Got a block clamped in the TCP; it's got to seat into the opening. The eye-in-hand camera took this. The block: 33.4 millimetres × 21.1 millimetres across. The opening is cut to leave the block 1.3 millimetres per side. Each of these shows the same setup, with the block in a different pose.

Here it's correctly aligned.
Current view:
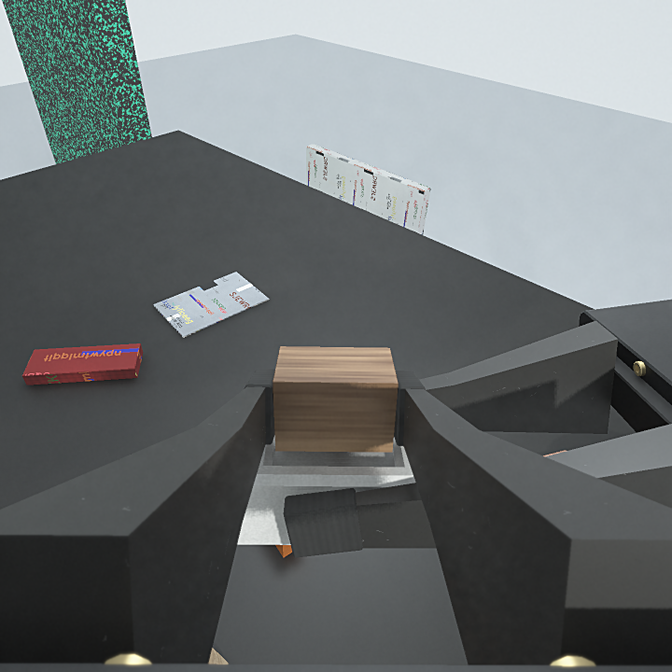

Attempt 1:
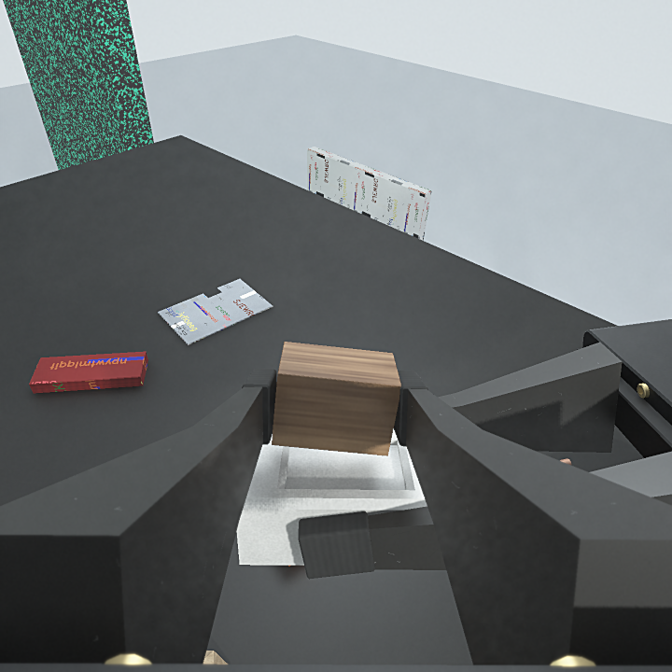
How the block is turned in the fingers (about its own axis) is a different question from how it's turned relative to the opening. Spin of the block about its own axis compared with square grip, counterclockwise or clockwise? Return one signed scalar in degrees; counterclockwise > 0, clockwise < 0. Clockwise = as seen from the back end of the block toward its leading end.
0

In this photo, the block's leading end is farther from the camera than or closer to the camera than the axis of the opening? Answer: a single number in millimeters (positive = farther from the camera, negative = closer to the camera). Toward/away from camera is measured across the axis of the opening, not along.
-0.7

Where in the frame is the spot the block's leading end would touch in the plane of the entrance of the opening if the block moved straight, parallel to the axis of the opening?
(329, 459)

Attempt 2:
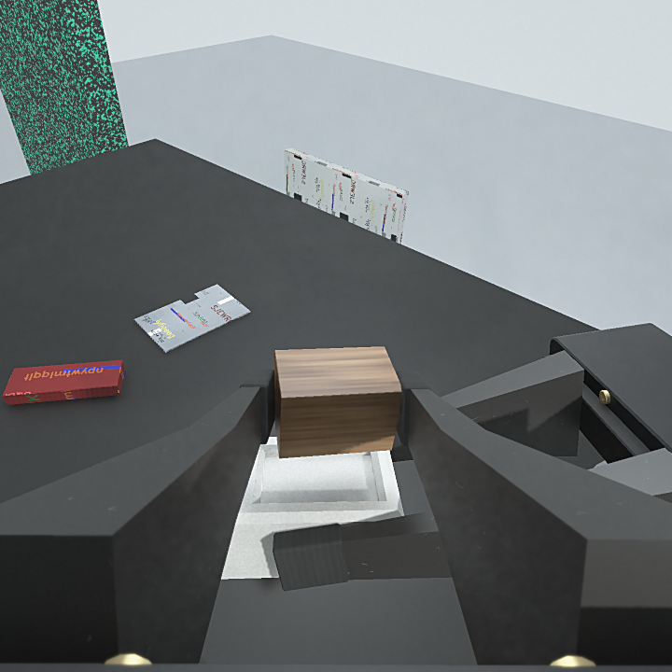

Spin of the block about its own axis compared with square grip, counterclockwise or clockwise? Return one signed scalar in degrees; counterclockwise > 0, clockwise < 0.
10

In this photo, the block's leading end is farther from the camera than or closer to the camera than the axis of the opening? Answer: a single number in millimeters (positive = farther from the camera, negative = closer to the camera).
0.2

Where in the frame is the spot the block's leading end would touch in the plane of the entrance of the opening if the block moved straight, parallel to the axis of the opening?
(329, 470)

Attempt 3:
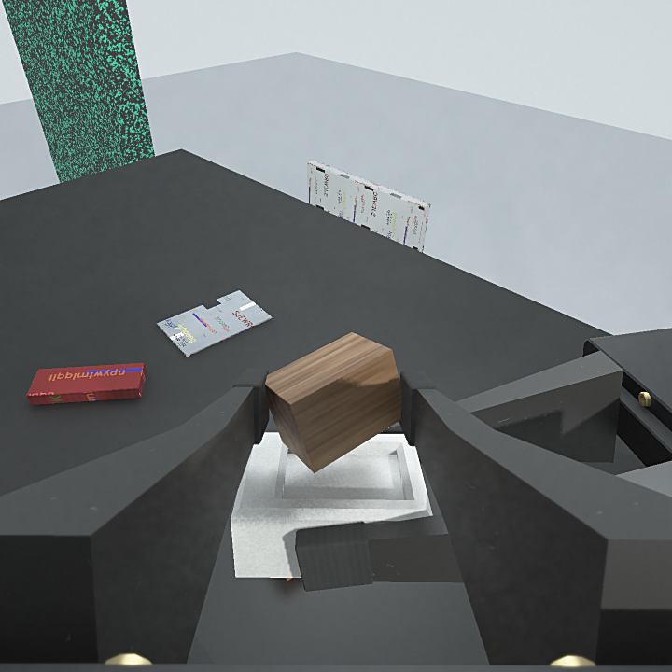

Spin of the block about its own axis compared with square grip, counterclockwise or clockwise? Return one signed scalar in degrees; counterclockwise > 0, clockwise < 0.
31

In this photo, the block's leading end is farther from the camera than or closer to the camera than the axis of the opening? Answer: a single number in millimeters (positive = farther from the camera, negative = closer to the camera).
2.6

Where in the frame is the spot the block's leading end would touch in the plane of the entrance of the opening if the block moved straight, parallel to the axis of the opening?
(343, 462)

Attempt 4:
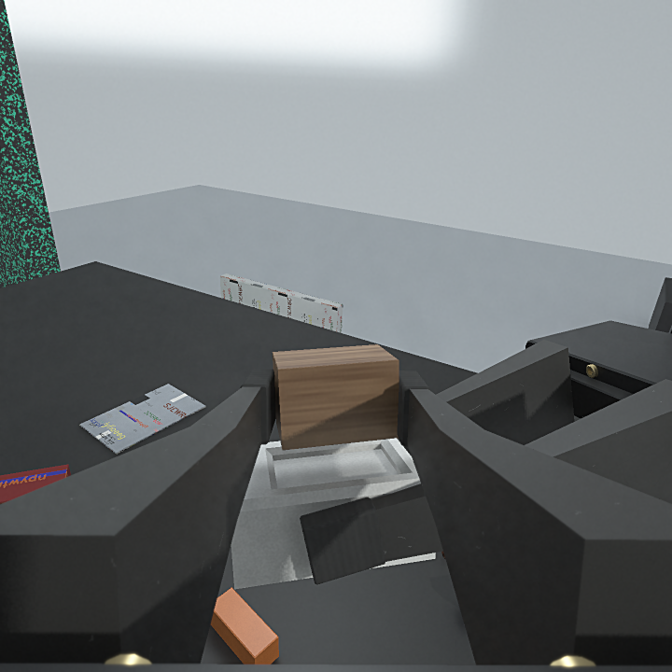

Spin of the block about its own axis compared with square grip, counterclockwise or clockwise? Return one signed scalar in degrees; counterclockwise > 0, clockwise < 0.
10

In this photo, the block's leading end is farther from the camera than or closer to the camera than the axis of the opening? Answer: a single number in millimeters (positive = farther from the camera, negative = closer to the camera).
-0.1

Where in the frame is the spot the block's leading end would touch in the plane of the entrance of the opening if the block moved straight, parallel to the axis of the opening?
(335, 459)

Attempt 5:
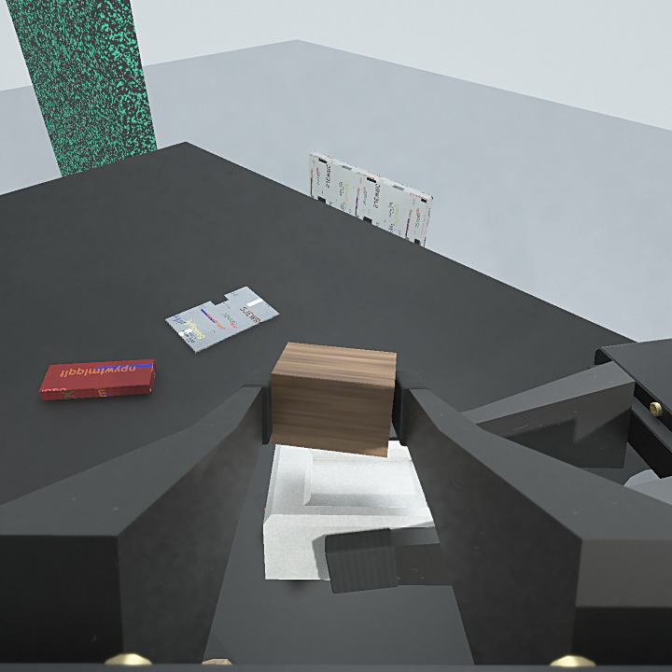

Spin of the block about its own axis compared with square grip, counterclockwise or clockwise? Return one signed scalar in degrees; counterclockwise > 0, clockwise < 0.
-8

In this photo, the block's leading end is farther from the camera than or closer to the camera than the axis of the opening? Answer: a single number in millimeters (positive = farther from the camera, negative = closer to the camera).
-2.5

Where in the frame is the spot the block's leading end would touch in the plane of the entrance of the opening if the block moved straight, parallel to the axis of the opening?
(332, 478)

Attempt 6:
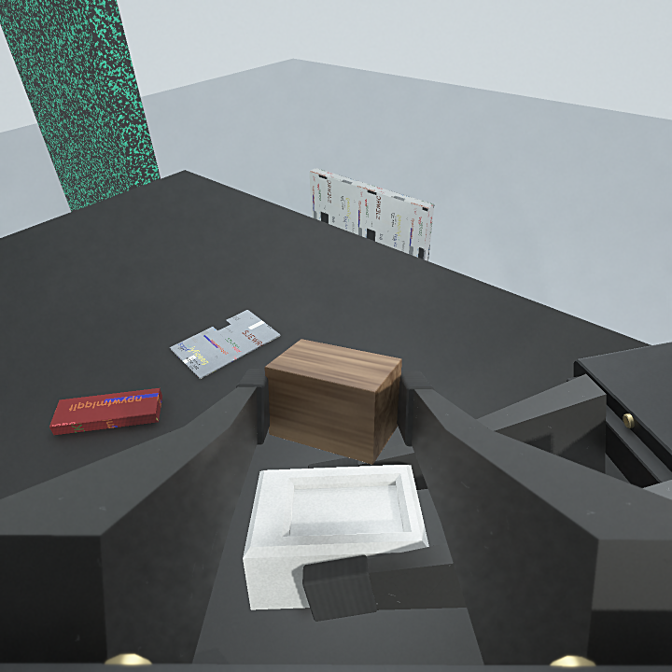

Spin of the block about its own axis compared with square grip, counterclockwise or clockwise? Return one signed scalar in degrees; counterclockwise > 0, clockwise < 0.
-26

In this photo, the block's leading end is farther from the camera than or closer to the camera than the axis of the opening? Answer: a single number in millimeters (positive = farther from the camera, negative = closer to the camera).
-2.5

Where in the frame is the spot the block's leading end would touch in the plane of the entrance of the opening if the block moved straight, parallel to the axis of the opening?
(338, 508)

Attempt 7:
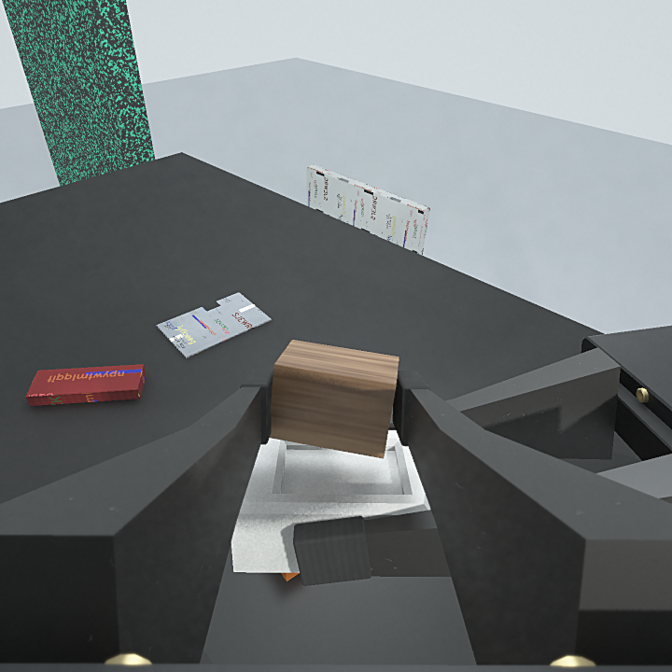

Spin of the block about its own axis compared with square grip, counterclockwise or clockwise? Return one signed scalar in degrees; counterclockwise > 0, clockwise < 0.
-9

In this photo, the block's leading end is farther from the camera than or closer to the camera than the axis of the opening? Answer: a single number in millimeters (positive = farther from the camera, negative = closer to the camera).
0.8

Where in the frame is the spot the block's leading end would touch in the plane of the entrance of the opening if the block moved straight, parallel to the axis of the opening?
(330, 461)
